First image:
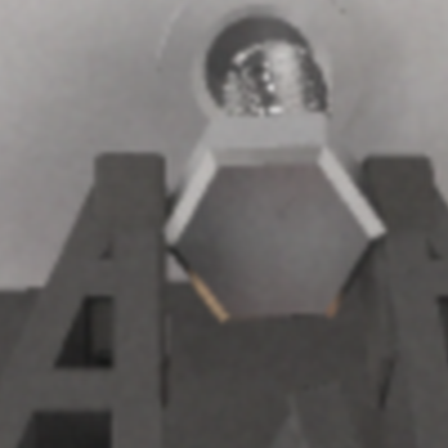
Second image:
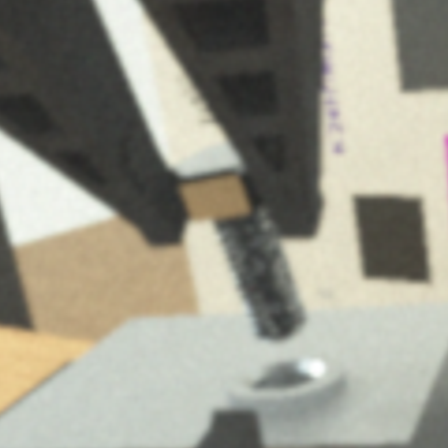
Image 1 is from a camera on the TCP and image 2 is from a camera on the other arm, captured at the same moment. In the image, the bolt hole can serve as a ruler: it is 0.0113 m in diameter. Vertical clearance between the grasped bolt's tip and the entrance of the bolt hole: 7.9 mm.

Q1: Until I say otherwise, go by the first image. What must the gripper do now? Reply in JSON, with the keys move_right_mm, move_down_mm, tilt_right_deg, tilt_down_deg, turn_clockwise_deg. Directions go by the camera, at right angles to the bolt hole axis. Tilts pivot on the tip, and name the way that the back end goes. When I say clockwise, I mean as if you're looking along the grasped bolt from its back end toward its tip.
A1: {"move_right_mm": -0.7, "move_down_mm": 0.3, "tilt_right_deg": 5, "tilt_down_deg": -10, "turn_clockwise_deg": 0}
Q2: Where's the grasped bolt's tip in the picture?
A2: (275, 88)
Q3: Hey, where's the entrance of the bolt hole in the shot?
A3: (261, 72)
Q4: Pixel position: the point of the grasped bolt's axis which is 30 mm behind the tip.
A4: (272, 240)
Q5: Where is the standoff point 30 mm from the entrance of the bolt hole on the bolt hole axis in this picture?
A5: (290, 154)
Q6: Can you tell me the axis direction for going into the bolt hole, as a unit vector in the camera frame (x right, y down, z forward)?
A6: [0.02, -0.29, 0.96]
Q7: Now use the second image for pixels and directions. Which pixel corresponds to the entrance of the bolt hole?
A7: (284, 375)
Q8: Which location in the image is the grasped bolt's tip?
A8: (281, 330)
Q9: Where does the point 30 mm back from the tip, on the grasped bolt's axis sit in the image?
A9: (220, 157)
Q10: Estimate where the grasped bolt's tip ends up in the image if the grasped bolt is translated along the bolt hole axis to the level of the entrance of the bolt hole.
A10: (288, 374)
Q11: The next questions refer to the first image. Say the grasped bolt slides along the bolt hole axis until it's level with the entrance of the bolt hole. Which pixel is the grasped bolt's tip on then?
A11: (268, 69)
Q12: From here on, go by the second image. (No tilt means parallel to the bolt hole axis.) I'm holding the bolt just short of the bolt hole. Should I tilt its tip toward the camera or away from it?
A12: Toward the camera.
